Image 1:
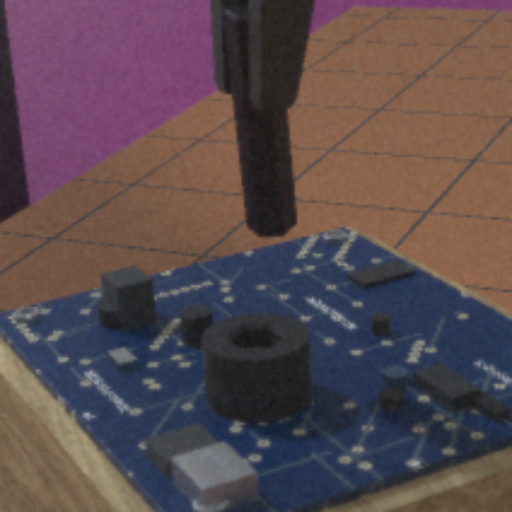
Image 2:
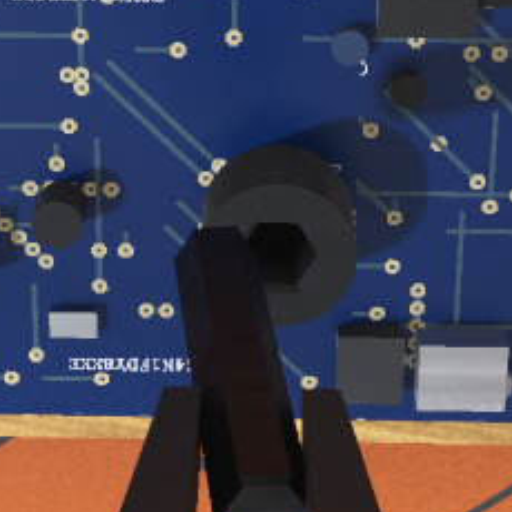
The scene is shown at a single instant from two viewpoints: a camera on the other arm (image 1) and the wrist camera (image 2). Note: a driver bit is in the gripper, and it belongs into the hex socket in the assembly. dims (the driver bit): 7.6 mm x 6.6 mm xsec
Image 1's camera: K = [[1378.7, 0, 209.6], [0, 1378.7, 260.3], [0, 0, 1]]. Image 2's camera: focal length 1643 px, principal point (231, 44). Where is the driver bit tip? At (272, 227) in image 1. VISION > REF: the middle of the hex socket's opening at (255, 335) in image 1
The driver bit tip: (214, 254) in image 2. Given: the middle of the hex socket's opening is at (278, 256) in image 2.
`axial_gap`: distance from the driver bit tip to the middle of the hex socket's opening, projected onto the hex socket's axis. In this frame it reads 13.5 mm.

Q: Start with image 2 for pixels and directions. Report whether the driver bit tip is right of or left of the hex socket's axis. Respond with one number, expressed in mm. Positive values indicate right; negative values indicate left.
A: -6.1
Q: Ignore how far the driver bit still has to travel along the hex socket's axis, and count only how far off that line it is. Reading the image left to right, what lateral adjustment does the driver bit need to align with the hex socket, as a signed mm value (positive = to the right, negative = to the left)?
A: +6.1 mm
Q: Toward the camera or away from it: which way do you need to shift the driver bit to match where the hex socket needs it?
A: Away
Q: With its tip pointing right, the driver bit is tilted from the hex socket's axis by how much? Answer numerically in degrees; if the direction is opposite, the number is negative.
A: -8
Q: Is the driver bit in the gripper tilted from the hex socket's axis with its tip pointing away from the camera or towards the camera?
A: Towards
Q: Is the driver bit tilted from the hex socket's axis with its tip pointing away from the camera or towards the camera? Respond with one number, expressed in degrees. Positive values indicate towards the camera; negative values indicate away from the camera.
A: +6
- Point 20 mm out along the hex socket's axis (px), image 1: (247, 207)
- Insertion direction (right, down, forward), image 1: [0.07, 0.92, 0.37]
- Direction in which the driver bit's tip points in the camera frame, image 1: [0.11, 0.85, 0.52]
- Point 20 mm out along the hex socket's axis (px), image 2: (279, 358)
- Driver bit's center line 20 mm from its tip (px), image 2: (240, 390)
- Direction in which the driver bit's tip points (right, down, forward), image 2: [-0.11, -0.43, 0.90]
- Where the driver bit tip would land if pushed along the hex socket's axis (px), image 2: (218, 193)
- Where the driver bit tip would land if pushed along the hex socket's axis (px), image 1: (277, 310)
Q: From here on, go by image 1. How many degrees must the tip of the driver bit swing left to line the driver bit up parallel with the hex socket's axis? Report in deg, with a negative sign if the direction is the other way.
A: +2
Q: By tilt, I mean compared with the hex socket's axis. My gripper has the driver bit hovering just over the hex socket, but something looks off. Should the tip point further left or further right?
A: Further left.
